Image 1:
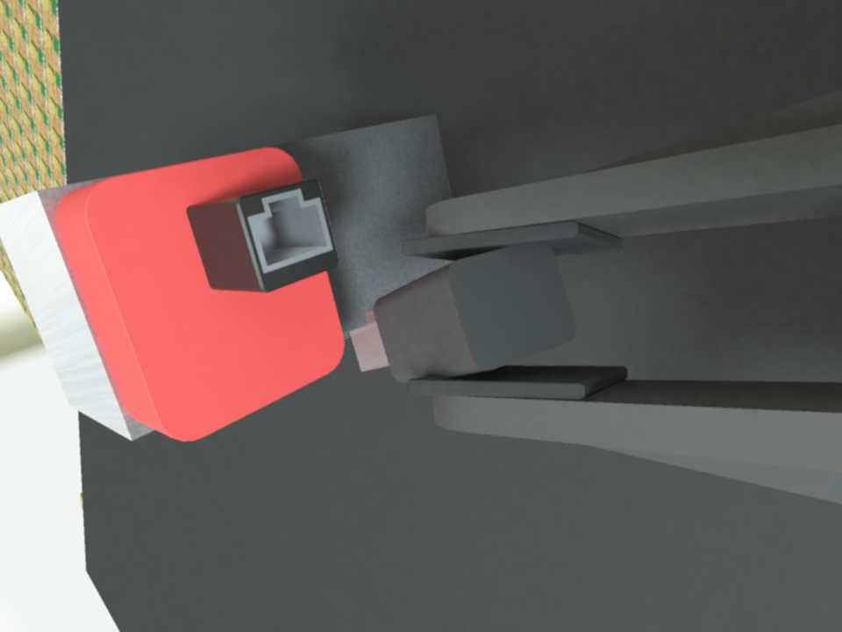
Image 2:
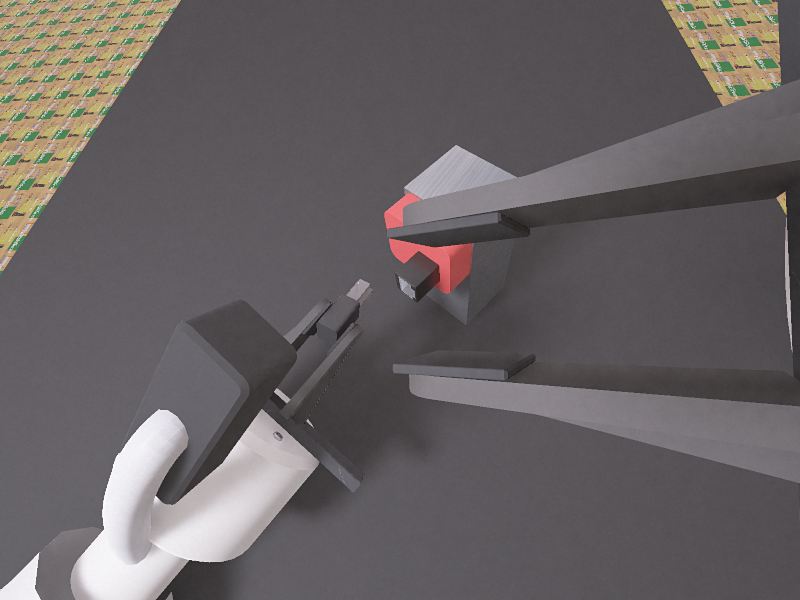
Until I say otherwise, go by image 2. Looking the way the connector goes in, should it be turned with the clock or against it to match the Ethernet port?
Against it
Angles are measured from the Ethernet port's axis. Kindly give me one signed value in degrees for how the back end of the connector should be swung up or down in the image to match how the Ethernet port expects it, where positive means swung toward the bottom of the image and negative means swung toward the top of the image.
-8°
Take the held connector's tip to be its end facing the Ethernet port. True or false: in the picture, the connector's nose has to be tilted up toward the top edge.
False
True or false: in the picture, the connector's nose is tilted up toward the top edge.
True
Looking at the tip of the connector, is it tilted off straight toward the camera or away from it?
Away
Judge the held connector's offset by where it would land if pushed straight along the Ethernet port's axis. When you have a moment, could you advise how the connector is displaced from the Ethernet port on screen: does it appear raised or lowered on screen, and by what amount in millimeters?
Raised, 15.3 mm
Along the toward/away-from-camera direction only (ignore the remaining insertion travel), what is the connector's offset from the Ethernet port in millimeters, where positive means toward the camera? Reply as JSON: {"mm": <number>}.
{"mm": -12.1}
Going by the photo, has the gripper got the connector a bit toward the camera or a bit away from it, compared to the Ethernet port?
A bit away from the camera, 12.1 mm.
